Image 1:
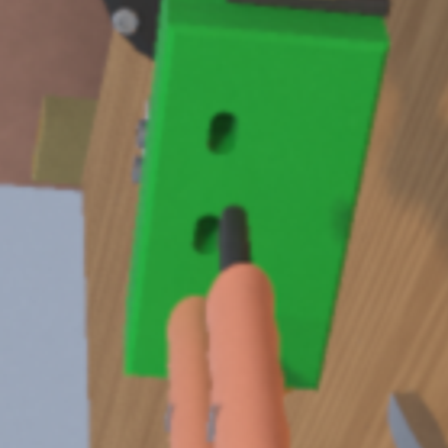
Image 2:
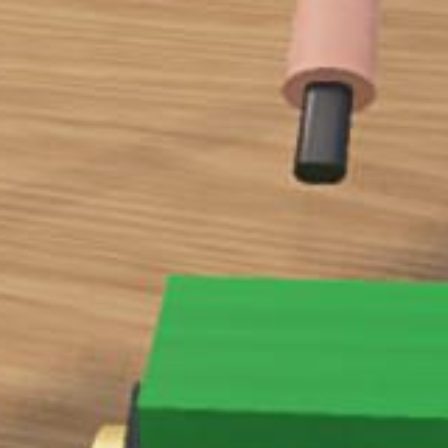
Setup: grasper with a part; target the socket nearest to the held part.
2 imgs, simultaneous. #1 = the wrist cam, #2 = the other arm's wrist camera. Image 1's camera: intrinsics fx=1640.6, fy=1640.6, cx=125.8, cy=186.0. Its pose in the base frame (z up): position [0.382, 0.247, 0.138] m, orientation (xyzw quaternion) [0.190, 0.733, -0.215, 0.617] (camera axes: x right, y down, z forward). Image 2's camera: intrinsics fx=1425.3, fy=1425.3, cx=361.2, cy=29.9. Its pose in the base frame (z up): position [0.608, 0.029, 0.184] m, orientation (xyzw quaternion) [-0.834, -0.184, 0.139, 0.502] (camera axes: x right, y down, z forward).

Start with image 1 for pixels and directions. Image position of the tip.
[232, 225]

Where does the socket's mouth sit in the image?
[222, 133]

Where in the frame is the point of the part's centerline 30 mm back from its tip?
[247, 389]

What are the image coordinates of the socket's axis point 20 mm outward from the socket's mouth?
[229, 218]

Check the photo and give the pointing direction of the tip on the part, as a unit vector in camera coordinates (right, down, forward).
[0.00, -0.54, 0.84]

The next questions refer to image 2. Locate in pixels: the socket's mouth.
[329, 342]

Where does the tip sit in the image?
[319, 173]

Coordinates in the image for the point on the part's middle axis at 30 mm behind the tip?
[335, 30]

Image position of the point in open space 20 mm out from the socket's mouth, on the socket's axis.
[342, 209]

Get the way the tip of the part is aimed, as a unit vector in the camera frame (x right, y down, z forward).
[-0.05, 0.53, -0.85]

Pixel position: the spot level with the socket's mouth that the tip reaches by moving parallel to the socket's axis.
[300, 338]

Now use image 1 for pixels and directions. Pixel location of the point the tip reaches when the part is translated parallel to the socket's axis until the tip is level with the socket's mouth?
[223, 114]

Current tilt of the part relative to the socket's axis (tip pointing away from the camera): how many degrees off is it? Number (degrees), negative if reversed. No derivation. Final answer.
0

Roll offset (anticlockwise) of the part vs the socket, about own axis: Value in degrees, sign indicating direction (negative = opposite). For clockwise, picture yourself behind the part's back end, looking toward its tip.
0

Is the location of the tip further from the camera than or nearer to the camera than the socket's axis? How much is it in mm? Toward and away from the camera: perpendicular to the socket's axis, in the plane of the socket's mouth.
nearer, 2.9 mm

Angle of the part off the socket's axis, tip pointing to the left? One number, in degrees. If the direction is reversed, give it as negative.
0

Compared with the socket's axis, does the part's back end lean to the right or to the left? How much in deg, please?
0 degrees

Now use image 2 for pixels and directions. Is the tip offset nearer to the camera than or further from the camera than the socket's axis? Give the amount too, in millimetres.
0.0 mm
